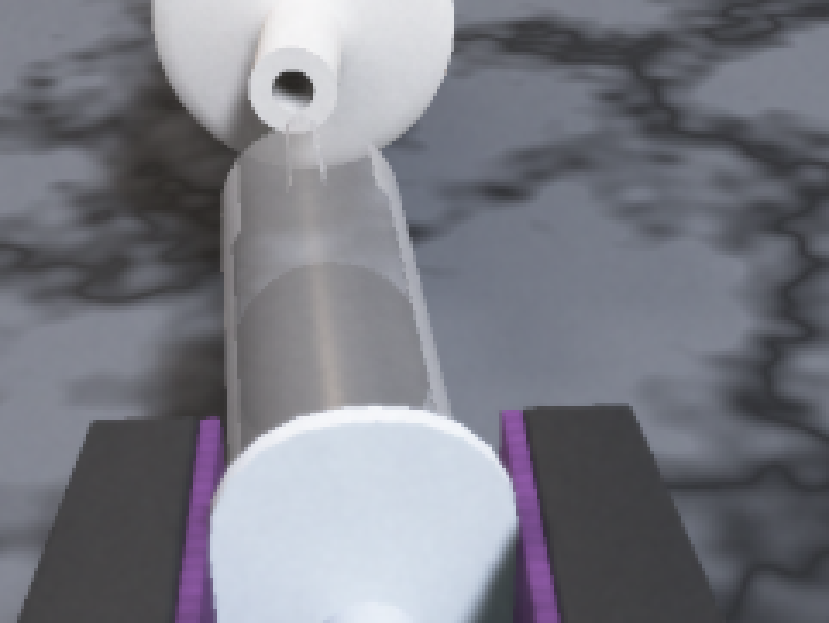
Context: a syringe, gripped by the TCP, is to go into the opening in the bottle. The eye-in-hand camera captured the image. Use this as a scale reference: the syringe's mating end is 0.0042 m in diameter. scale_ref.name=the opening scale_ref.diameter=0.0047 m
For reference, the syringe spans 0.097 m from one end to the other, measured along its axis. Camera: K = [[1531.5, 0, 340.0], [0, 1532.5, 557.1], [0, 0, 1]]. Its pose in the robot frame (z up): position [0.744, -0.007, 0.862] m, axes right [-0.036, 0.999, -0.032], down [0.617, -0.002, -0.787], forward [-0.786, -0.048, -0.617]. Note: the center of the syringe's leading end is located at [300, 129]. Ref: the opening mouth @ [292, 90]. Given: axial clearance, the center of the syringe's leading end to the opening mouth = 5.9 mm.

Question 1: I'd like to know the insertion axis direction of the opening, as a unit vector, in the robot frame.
[-1.00, 0.00, 0.00]
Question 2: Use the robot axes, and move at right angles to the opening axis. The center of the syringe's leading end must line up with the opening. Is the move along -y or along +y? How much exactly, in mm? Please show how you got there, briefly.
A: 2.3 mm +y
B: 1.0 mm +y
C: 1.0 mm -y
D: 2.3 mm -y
Move right ≈ -1.4 mm, along [0.00, 0.98, -0.19]
Move to the far side ≈ -1.8 mm, along [0.00, -0.19, -0.98]
y: -1.4 × 0.98 + -1.8 × -0.19 = -1.0 mm
So: C
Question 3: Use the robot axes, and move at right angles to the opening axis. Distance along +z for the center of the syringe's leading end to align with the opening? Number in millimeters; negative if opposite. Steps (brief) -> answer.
Move right ≈ -1.4 mm, along [0.00, 0.98, -0.19]
Move to the far side ≈ -1.8 mm, along [0.00, -0.19, -0.98]
z: -1.4 × -0.19 + -1.8 × -0.98 = 2.0 mm
So: +2.0
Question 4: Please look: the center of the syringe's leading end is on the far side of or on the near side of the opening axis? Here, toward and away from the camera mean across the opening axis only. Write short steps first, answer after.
Tip at [300, 129], opening at [292, 90]
Gap along the axis ≈ 5.9 mm
Pushed straight in, it lands at [303, 108]
Its miss has a component of 16.0 px to the far side
Scale that way ≈ 8.78 px/mm
Offset = 16.0 / 8.78 = 1.8 mm
So: far side
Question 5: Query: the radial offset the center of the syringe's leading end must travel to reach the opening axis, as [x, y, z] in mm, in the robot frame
[0.0, -1.1, 2.1]
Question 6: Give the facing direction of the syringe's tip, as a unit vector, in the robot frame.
[-0.99, -0.11, 0.02]
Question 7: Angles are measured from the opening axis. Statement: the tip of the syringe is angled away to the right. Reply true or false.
false
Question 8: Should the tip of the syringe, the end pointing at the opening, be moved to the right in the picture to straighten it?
Yes
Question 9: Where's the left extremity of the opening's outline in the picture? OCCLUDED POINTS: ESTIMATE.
[271, 87]
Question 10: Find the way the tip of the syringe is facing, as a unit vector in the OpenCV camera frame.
[-0.07, -0.63, 0.77]
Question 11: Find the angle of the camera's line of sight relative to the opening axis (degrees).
22 degrees
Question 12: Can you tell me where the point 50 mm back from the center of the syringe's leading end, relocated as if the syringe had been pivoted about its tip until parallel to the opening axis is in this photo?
[265, 373]
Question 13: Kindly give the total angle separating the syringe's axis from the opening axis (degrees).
6 degrees
